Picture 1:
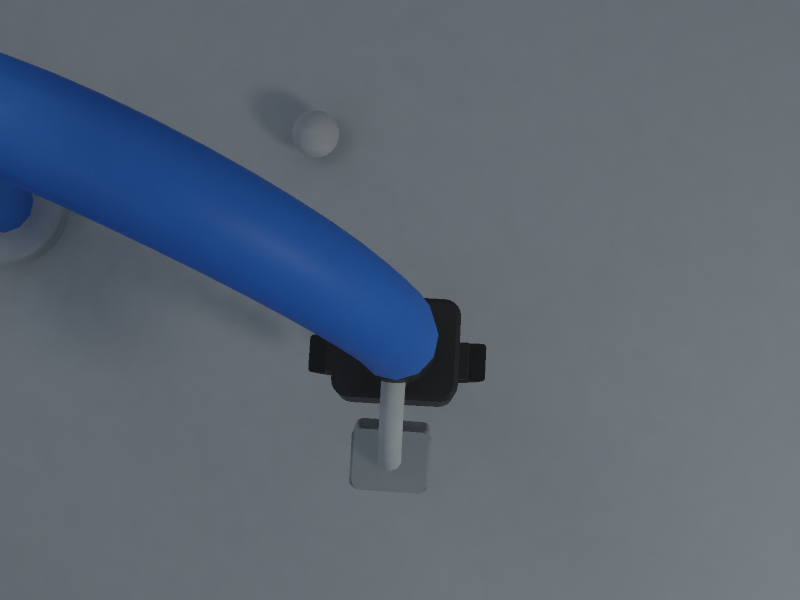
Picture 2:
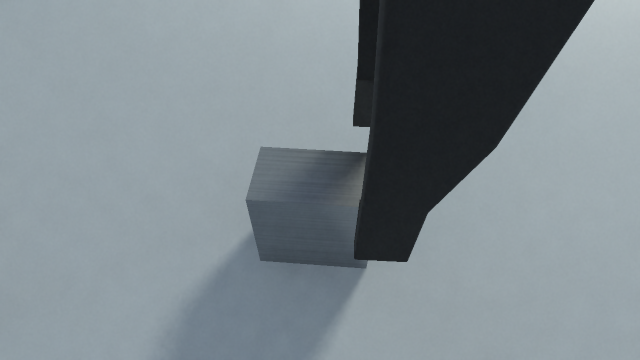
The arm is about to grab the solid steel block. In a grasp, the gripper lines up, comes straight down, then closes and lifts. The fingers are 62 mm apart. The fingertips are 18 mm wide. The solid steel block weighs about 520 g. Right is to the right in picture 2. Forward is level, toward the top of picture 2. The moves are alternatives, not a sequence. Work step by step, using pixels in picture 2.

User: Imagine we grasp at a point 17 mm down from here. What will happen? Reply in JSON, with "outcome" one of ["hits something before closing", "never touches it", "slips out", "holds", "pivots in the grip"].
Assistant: Open fingertips: [374, 268] and [368, 154]
Their height above the table: 27 mm
Way in: clear.
The fingers overlap it by 18 mm from their tips.
Width at the pads: 28 mm
Once gripped, the pads press on it head-on.
Weight: about 520 g
Center of mass: [315, 209], 22 mm horizontally from the middle of where it's gripped
The pads can hold that.
Answer: {"outcome": "holds"}

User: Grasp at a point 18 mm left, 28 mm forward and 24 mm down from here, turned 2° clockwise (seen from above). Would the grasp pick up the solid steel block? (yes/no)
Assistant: Open fingertips: [322, 218] and [333, 129]
Their height above the table: 21 mm
Way in: a finger hits the solid steel block at [344, 184].
Answer: no

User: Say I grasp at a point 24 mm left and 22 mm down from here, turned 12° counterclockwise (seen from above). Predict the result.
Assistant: Open fingertips: [308, 163] and [327, 275]
Their height above the table: 22 mm
Way in: clear.
The fingers overlap it by 23 mm from their tips.
Width at the pads: 33 mm
Once gripped, the pads press on it head-on.
Weight: about 520 g
Center of mass: [315, 209], 1 mm horizontally from the middle of where it's gripped
The pads can hold that.
Answer: It's held firmly, and lifts cleanly.

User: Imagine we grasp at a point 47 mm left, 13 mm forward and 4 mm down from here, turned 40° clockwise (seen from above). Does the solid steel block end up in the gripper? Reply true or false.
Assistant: Open fingertips: [202, 202] and [313, 128]
Their height above the table: 40 mm
Way in: clear.
The fingers overlap it by 5 mm from their tips.
They meet a corner or a slope.
That's too steep for friction to hold.
Answer: false
